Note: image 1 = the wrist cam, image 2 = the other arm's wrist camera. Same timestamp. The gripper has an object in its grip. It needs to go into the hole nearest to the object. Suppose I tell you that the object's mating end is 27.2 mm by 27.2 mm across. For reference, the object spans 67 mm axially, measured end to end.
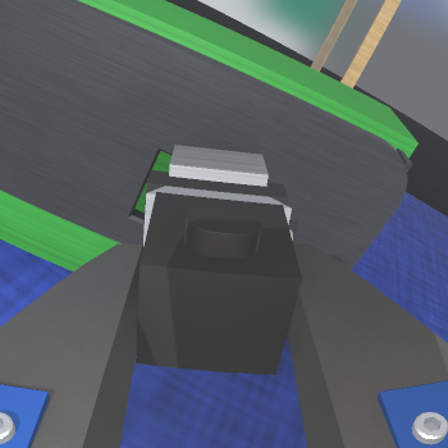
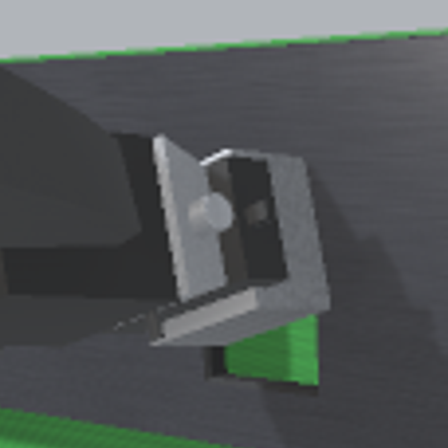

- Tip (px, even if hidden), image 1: (213,188)
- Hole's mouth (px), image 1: (183,201)
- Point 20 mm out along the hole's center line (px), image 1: (177,238)
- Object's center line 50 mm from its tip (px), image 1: (213,276)
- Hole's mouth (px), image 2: (255,310)
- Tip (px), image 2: (267,254)
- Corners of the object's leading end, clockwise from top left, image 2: (207,206), (305,163), (331,306), (231,341)
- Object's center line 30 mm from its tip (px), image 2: (137,247)
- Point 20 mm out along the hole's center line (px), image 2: (175,324)
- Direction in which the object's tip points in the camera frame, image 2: [0.63, -0.05, 0.78]
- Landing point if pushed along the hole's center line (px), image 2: (277,253)
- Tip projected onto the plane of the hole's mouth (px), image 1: (213,184)
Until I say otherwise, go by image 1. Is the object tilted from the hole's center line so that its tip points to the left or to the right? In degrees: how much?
Left, 1 degree
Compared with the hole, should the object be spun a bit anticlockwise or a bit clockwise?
clockwise
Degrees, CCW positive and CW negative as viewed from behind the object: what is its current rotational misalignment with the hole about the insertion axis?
18°
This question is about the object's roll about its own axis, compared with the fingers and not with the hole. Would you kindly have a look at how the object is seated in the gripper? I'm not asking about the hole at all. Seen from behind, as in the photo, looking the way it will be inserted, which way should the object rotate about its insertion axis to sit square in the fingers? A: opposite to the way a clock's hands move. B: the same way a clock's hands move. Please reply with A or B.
A
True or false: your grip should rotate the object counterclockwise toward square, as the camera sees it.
True
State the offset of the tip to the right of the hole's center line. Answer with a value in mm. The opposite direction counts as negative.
+9.2
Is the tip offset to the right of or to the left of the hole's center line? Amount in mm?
Right, 9.2 mm
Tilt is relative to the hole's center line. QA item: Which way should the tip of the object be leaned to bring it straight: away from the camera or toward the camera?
The tip should be leaned 8° toward the camera.
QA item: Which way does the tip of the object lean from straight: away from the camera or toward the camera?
The tip leans 8° away from the camera.
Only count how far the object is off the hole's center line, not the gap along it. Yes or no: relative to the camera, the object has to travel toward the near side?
No
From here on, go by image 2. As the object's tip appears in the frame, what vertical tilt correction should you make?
Tip tilted up
